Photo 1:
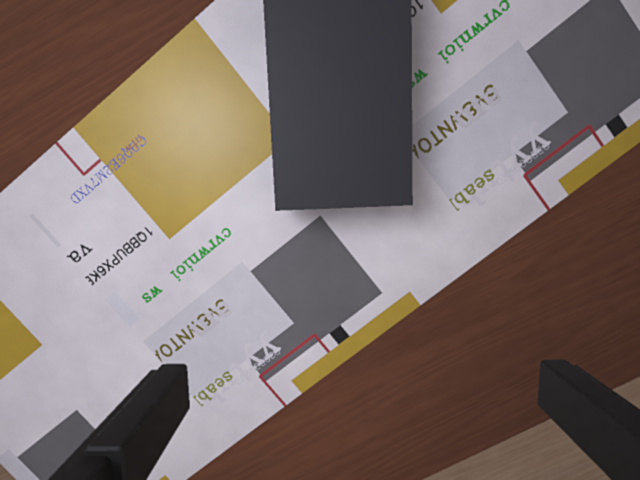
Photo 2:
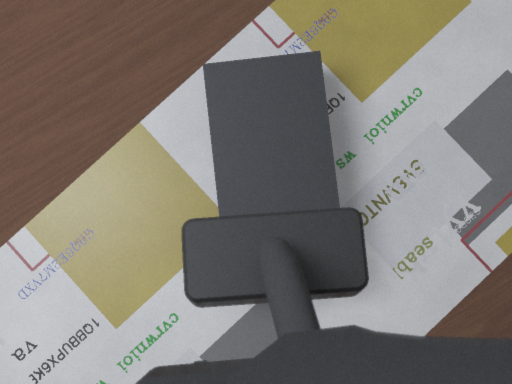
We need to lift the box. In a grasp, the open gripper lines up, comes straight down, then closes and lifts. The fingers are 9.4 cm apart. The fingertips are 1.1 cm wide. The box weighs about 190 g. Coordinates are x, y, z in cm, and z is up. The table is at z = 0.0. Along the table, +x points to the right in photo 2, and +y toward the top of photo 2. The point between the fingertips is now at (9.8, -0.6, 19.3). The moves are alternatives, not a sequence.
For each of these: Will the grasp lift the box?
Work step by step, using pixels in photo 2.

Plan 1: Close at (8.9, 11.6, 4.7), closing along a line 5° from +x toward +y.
Open fingertips: (210, 173) and (339, 162)
Their height above the table: 4.7 cm
Way in: clear.
The fingers overlap it by 0.5 cm from their tips.
Width at the pads: 8.6 cm
Once gripped, the pads press on it head-on.
Weight: about 190 g
Center of mass: (273, 172), 0.1 cm horizontally from the middle of where it's gripped
The pads can hold that.
Answer: Yes

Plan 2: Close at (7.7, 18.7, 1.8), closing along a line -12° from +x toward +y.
Open fingertips: (199, 70) and (318, 94)
Their height above the table: 1.8 cm
Way in: a finger hits the box at (323, 78).
Answer: No
